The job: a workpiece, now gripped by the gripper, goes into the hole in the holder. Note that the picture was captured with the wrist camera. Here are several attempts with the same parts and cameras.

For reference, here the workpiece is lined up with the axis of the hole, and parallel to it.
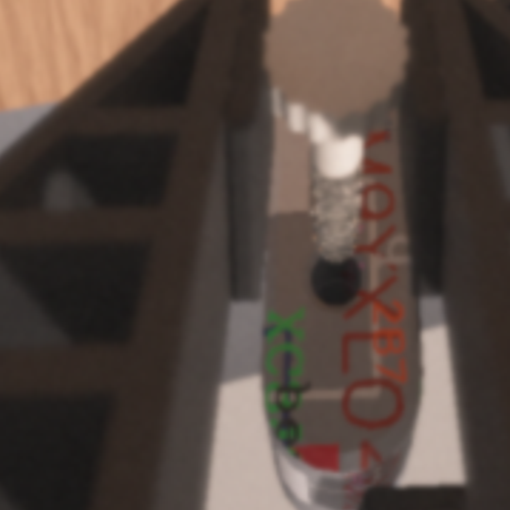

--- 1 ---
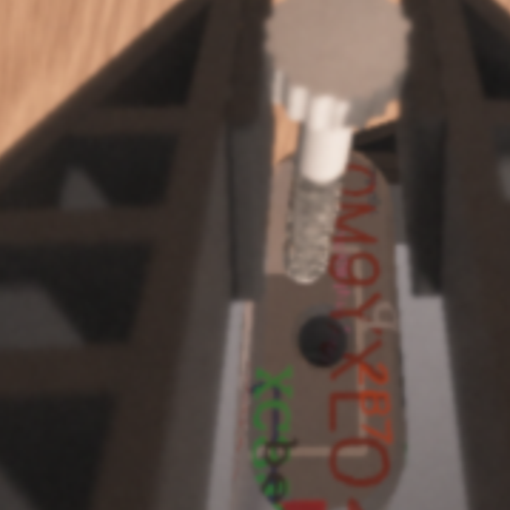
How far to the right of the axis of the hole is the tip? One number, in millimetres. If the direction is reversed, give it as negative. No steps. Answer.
-3.2
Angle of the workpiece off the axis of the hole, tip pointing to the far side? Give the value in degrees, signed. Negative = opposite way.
6
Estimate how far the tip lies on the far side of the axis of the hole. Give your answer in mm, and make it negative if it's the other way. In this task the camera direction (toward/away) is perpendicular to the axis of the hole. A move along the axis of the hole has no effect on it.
-2.1
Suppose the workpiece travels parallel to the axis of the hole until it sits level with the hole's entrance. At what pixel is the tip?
[286, 351]
